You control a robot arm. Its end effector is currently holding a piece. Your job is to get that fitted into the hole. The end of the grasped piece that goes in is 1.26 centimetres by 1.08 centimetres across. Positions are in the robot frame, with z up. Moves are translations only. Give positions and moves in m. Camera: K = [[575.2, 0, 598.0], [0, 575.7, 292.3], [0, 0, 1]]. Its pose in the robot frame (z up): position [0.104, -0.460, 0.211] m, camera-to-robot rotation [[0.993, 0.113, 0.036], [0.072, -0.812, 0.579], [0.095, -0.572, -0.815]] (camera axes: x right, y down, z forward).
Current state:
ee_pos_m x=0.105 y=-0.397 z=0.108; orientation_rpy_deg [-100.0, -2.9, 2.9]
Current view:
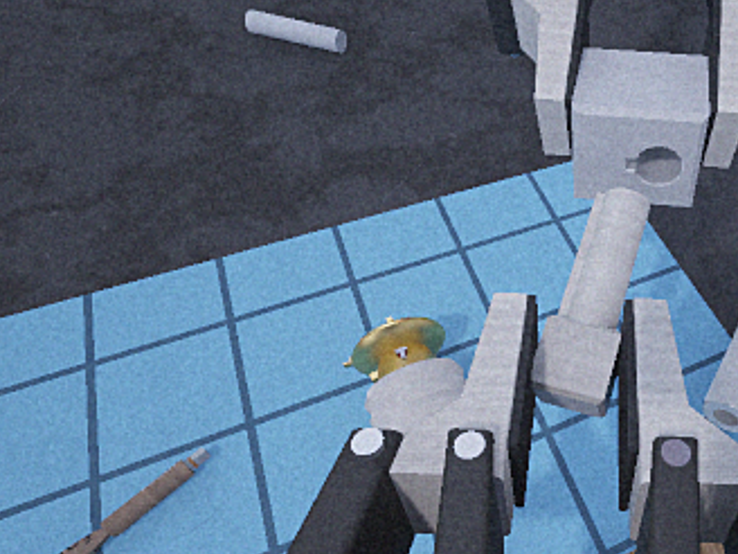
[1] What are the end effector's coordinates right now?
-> x=0.105 y=-0.397 z=0.108
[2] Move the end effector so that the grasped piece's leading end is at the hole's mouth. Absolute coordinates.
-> x=0.112 y=-0.387 z=0.111
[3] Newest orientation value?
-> [-100.0, -2.9, 2.9]
